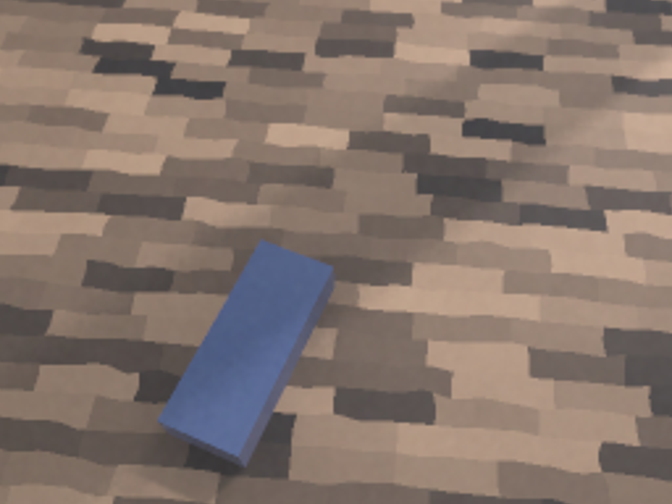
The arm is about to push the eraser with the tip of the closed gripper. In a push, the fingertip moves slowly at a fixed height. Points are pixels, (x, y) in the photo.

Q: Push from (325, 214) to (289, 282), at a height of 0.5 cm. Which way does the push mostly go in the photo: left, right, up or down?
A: down

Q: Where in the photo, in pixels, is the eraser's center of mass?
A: (253, 347)

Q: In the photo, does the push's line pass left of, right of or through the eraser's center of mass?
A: Through it

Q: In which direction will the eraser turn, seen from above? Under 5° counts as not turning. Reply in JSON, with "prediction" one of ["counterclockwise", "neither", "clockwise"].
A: {"prediction": "neither"}
